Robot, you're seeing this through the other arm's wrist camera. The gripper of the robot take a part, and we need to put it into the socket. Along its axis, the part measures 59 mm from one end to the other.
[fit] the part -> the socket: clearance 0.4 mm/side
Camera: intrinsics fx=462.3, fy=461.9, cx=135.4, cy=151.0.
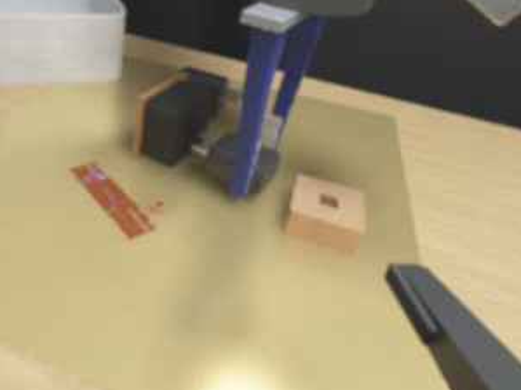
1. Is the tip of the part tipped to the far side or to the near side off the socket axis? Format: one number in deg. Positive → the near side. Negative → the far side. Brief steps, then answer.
If it were straight, the part would be seen about 70° from end-on
It's seen about 70° from end-on
Its back end leans 70 - 70 = 0°
Final answer: 0
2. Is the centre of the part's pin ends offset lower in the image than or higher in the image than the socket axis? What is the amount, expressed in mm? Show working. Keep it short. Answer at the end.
Tip at (196,143), socket at (189,129)
Gap along the axis ≈ 7.3 mm
Pushed straight in, it lands at (187,139)
Its miss has a component of 10.1 px toward the bottom of the picture
Scale that way ≈ 1.34 px/mm
Offset = 10.1 / 1.34 = 7.5 mm
Final answer: Lower, 7.5 mm
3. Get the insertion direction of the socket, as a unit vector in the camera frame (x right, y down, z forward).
[-0.81, -0.38, 0.45]
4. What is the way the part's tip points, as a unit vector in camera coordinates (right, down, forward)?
[-0.81, -0.38, 0.45]
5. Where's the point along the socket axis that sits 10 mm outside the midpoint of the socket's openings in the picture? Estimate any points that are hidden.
(201,134)
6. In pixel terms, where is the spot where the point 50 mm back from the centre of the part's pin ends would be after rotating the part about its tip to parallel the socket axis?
(258,169)
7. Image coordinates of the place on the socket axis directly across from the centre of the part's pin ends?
(198,133)
